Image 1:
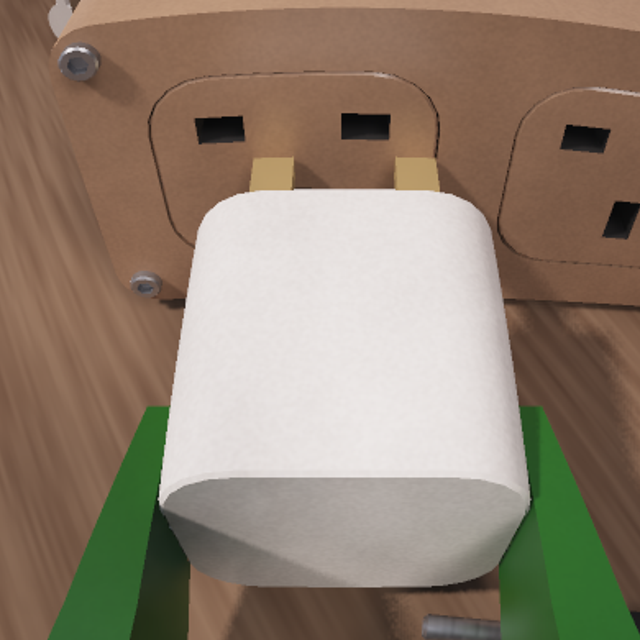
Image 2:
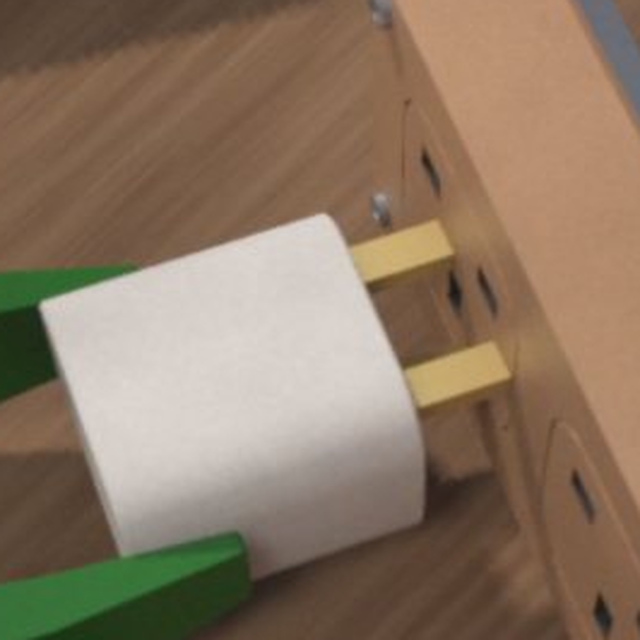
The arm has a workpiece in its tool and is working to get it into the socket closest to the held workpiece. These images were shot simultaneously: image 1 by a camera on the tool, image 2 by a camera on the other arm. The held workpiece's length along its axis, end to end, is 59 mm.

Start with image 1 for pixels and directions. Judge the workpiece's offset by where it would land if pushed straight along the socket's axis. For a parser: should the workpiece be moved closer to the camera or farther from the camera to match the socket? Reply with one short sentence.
It should be moved closer to the camera.

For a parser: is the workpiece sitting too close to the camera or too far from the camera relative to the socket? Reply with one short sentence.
It is too far from the camera.

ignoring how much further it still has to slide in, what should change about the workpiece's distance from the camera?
make it closer

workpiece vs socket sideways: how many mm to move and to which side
8 mm, left

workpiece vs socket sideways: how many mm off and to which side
8 mm, right

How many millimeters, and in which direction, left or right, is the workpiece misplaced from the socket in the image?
8 mm, right
